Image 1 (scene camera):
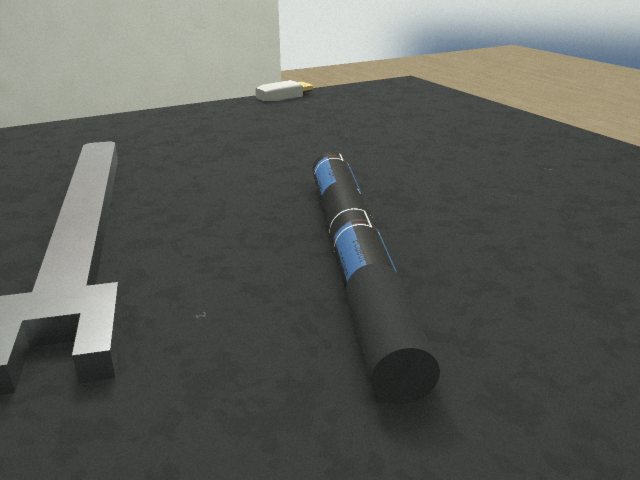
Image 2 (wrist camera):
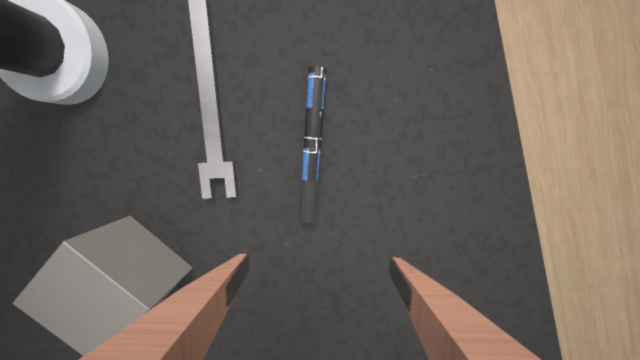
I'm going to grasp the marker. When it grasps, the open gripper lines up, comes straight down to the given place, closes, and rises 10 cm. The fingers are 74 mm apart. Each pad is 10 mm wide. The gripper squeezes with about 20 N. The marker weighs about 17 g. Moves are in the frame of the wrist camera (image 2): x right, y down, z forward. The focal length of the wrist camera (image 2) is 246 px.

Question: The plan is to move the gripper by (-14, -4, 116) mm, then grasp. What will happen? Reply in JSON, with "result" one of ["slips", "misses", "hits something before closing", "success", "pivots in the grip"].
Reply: {"result": "success"}

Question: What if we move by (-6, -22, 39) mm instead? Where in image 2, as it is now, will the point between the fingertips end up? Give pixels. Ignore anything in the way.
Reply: (310, 211)

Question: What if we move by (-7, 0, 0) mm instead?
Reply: (306, 263)
